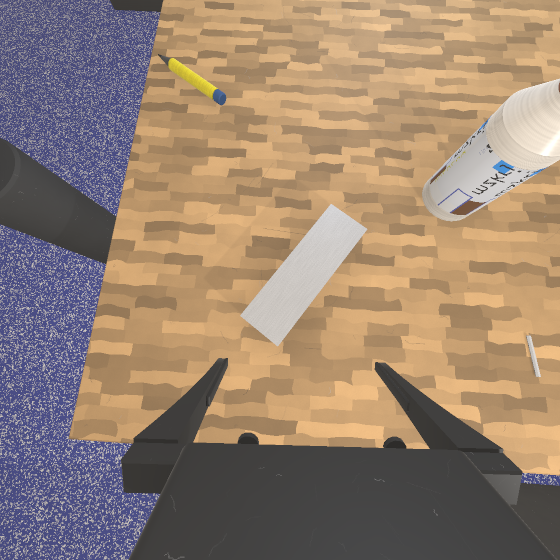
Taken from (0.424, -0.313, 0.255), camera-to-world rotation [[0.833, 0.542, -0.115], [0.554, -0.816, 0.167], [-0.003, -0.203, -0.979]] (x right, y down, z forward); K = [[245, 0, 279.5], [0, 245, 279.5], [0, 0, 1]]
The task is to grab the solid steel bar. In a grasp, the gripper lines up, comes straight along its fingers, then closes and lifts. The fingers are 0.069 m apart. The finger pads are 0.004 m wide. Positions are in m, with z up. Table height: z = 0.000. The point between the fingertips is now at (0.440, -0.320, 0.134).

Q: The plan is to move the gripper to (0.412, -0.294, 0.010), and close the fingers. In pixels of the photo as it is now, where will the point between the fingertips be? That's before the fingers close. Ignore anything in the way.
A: (281, 308)

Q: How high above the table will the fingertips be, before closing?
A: 0.010 m

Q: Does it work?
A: No.

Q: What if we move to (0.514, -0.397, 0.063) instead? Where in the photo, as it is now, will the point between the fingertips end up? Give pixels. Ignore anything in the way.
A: (323, 513)

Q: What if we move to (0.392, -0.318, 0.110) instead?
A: (231, 307)

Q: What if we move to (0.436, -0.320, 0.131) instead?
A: (292, 357)

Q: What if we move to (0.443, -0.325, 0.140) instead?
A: (301, 376)

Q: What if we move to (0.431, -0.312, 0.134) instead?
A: (293, 336)

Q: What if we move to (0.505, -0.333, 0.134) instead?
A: (412, 476)

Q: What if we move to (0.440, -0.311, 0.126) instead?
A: (309, 346)

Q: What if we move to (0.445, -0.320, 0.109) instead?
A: (304, 362)
